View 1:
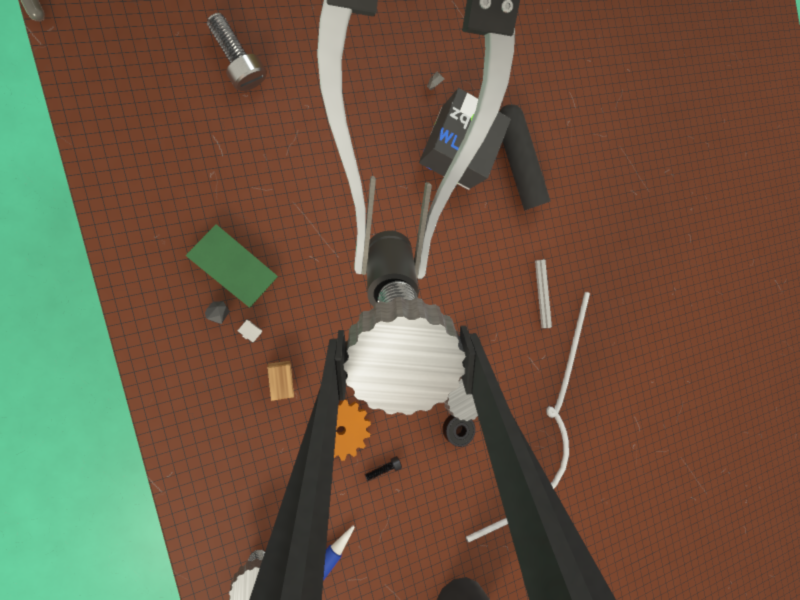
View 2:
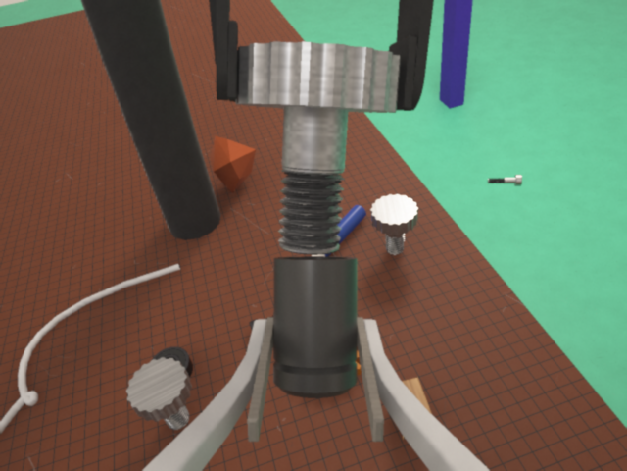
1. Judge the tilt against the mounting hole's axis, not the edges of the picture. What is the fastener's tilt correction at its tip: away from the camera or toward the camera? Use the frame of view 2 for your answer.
The tip needs 13° toward the camera.

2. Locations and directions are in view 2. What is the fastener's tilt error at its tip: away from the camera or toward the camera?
The tip is off by 13° away from the camera.

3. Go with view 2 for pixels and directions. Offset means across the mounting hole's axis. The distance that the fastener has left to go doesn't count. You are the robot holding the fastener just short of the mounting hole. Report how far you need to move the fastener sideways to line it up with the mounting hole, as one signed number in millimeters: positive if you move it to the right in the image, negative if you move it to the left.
+2 mm

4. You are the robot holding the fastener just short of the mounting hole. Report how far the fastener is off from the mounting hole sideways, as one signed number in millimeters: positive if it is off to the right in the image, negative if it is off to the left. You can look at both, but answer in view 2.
-2 mm

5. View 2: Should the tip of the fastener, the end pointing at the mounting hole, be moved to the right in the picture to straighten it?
Yes

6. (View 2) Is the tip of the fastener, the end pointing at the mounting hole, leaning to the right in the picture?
No
